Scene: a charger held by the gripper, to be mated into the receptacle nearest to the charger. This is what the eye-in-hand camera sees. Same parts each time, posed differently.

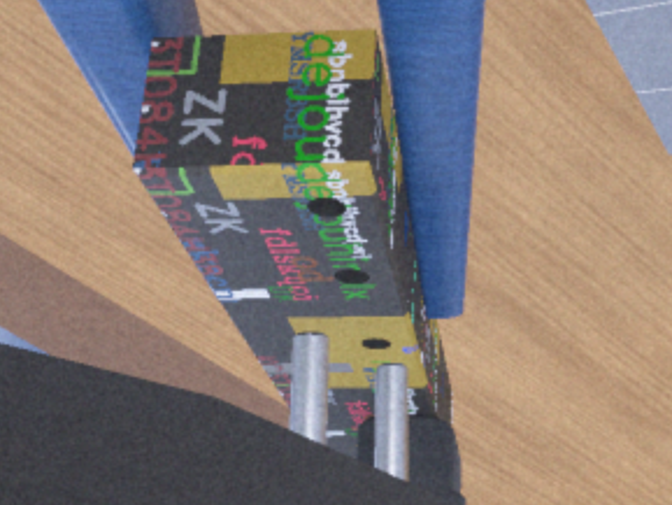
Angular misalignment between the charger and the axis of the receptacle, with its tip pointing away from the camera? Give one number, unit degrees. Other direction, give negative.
-9

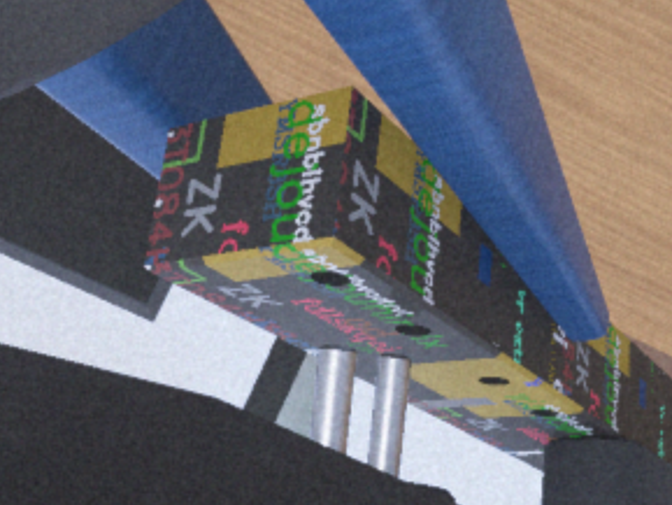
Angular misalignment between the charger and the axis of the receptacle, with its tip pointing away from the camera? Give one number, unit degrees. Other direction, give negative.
-16

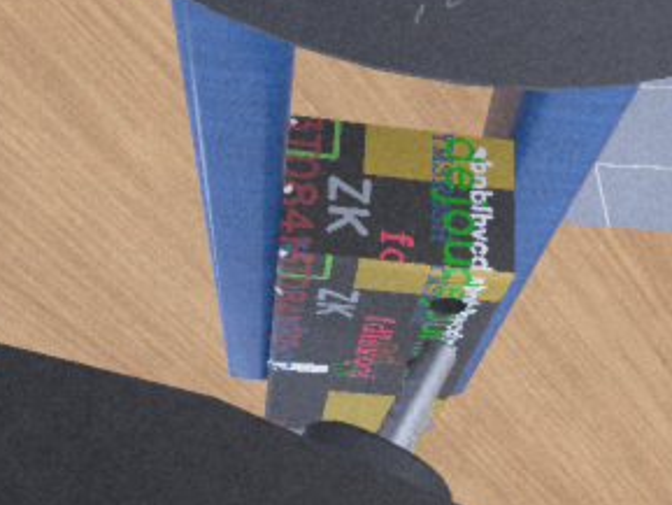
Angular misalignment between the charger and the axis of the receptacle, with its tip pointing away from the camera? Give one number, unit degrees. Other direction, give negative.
5
